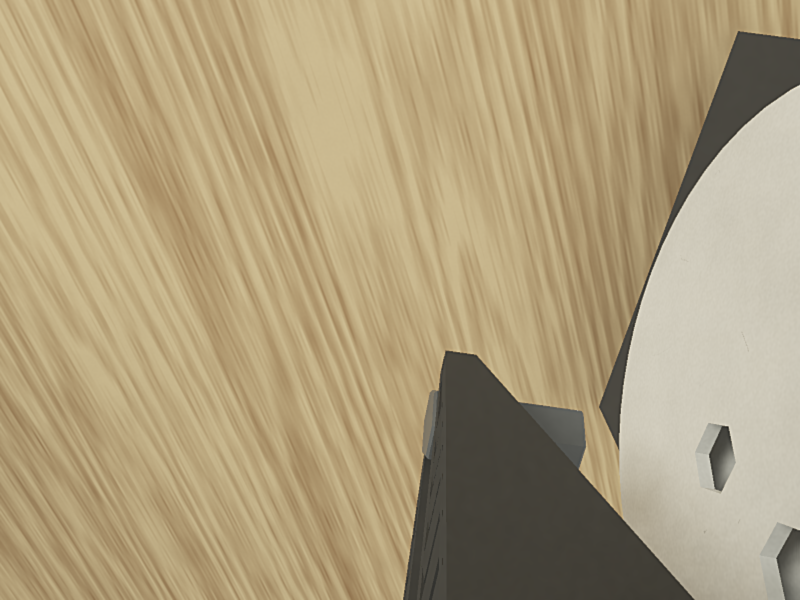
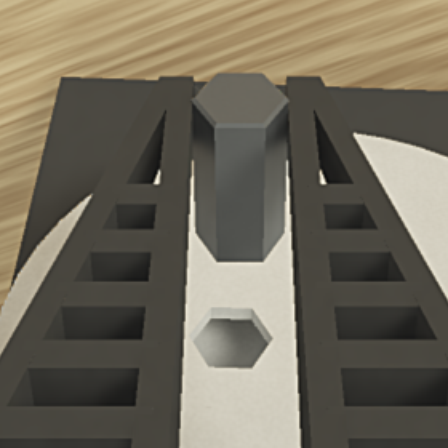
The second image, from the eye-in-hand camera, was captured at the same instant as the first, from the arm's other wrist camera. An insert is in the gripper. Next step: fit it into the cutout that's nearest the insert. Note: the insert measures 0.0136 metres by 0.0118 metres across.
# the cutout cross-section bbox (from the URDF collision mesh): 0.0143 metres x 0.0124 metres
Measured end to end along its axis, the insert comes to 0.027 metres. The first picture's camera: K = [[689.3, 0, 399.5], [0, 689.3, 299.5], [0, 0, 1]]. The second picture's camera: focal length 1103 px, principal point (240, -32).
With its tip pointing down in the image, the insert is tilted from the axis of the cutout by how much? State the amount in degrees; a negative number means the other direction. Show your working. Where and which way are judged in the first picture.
Tip at (574, 443)
20 mm back along its center line: (465, 428)
If it were straight, that would be at (466, 424)
The difference has a component of 3.3 px down in the image
At about 5.69 px/mm, that's 3.3 / 5.69 = 0.6 mm
Its tail end leans asin(0.6 / 20) = 2° that way, so its tip points up in the image
Final answer: -2
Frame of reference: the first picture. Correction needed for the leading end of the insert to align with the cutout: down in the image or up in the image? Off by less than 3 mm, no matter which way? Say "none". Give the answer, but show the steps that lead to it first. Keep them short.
Tip at (574, 443), cutout at (714, 457)
Gap along the axis ≈ 28.4 mm
Pushed straight in, it lands at (724, 468)
Its miss has a component of 9.1 px down in the image
Scale that way ≈ 5.46 px/mm
Offset = 9.1 / 5.46 = 1.7 mm
Final answer: none
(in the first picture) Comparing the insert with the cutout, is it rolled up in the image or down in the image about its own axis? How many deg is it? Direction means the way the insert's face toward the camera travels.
up, 1 degree
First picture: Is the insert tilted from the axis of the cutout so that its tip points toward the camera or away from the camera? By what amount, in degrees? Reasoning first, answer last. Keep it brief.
If it were straight, the insert would be seen about 70° from end-on
It's seen about 71° from end-on
Its tail end leans 71 - 70 = 1° away from the camera, so its tip points toward the camera
Final answer: toward, 1 degree
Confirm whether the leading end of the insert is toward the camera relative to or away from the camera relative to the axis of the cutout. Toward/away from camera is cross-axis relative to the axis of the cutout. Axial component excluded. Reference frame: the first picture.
toward
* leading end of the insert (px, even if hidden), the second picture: (240, 235)
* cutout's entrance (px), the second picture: (231, 337)
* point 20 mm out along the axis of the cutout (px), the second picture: (235, 254)
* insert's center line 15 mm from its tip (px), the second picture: (240, 161)
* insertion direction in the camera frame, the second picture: [-0.04, 0.84, 0.54]
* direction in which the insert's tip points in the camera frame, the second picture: [0.00, 0.84, 0.54]
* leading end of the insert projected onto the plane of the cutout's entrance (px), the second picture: (233, 356)
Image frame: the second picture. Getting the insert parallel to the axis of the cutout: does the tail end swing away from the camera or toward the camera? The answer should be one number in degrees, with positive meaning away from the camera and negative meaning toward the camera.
0
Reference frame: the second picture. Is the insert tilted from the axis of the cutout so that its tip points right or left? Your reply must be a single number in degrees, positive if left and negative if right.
-2
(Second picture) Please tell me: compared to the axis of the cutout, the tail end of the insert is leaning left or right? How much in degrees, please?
left, 2 degrees
